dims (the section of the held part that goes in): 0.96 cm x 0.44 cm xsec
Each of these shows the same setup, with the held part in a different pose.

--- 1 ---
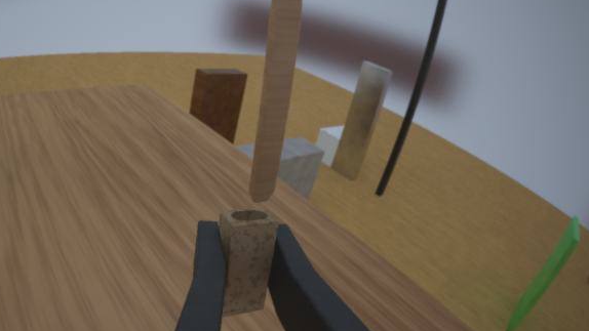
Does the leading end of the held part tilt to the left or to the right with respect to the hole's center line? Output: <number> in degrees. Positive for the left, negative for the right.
2
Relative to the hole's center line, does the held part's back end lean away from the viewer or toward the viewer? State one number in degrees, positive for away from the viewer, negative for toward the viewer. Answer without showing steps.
-15
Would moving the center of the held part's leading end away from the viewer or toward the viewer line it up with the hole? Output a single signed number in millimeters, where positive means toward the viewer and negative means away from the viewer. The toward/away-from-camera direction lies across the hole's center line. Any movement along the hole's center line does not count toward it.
2
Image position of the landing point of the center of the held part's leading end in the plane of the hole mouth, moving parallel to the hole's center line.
[258, 214]

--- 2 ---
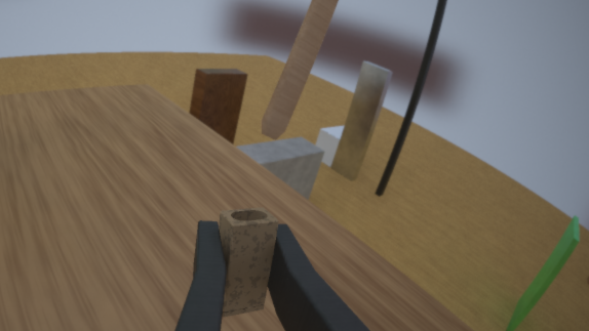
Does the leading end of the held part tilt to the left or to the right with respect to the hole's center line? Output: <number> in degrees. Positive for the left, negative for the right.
18
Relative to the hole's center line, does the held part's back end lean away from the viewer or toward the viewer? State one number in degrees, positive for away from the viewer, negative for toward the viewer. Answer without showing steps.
11
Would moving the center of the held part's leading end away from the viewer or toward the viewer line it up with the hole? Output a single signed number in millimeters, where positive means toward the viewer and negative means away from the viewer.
4
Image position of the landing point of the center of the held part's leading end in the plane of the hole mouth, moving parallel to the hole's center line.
[259, 212]

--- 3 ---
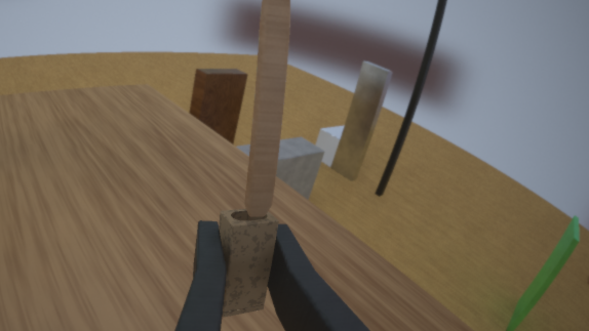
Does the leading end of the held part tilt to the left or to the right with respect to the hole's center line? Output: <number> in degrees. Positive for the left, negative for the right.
0
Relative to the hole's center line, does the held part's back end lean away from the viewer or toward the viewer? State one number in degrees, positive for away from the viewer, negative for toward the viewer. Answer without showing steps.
0
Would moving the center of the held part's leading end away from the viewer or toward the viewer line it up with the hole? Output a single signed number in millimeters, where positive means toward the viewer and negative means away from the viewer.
-5
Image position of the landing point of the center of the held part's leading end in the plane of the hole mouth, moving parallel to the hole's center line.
[256, 221]

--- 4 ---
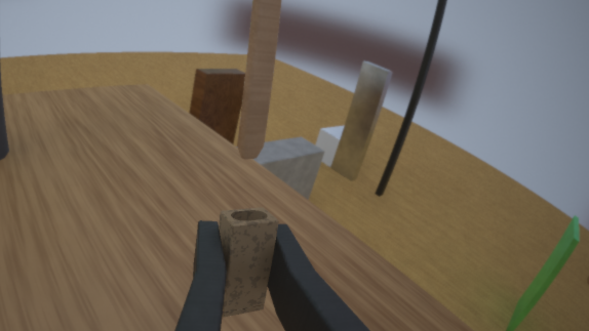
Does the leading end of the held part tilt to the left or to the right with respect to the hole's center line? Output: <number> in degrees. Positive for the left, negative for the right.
2
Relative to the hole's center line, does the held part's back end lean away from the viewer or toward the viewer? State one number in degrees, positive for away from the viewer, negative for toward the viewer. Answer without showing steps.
-5
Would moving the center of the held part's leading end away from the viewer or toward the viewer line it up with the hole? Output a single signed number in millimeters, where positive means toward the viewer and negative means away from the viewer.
-1
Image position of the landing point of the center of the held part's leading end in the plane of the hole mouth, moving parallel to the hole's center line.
[242, 215]

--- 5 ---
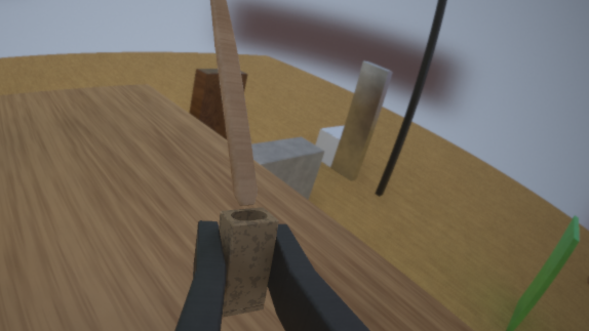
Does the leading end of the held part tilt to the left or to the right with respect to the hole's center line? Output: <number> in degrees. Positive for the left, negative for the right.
-13
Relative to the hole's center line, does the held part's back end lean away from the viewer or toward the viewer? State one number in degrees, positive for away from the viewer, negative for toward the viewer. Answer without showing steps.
25
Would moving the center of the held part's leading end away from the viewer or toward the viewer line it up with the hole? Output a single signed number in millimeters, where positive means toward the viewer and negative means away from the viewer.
2
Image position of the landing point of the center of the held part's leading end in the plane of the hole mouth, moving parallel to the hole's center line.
[246, 212]

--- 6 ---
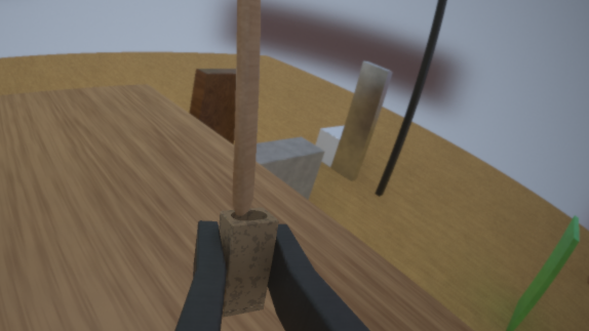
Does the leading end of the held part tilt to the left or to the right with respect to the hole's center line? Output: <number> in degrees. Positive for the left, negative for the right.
-3
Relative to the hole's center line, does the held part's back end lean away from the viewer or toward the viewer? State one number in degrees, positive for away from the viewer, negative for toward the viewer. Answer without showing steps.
-2
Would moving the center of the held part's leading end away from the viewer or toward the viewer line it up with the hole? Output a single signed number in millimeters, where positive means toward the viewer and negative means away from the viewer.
-11
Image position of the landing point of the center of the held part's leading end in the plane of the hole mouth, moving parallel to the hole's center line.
[240, 227]

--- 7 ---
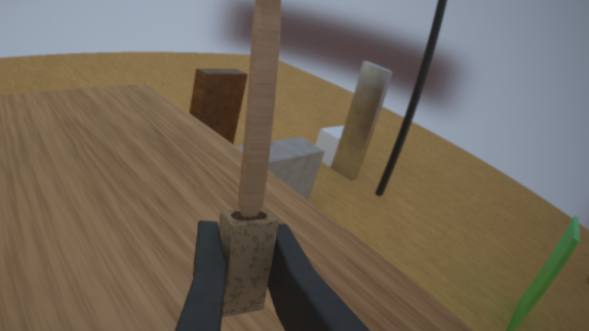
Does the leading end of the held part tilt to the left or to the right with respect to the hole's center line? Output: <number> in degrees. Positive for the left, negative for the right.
0
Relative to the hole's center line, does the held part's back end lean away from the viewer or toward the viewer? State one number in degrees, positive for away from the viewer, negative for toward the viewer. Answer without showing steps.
0
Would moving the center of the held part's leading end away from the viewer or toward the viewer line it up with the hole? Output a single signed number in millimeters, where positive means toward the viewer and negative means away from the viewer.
0
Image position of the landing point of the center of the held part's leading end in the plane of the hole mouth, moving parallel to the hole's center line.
[249, 215]
